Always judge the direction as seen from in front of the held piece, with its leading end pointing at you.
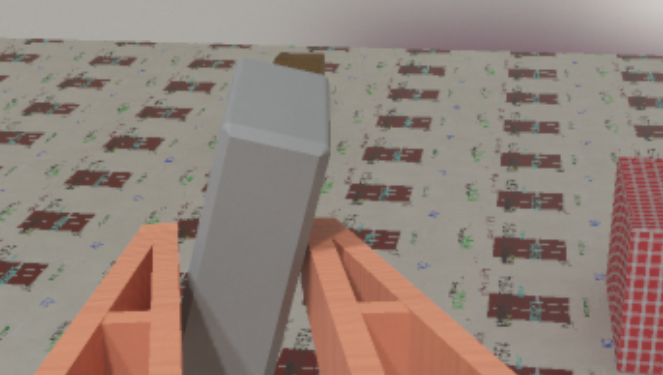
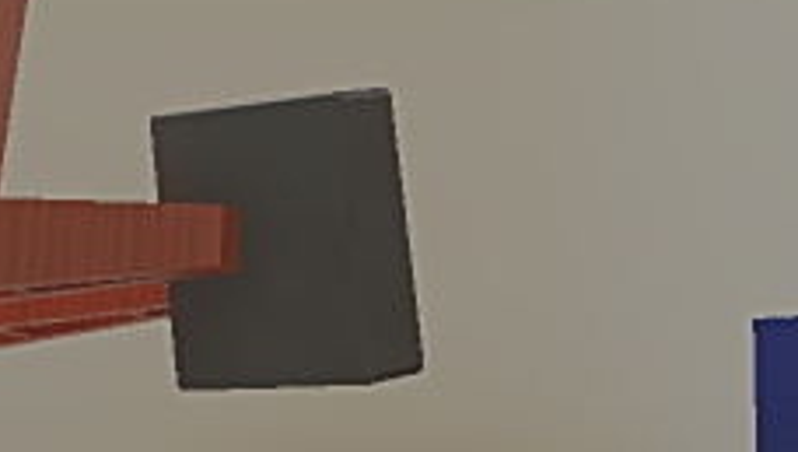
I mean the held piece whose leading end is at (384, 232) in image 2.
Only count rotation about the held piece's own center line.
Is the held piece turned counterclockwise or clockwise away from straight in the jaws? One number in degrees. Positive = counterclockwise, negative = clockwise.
14
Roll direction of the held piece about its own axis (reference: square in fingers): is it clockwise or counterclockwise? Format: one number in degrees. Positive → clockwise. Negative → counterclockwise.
-14
